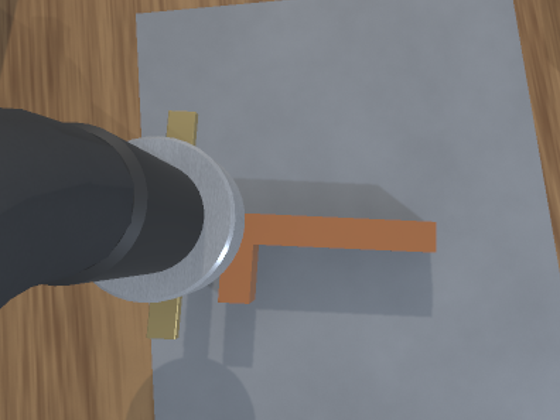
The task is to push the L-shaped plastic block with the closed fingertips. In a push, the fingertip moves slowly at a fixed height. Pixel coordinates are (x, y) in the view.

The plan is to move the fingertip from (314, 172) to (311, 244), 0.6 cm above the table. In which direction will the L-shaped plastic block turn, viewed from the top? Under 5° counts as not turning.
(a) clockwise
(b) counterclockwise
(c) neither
c
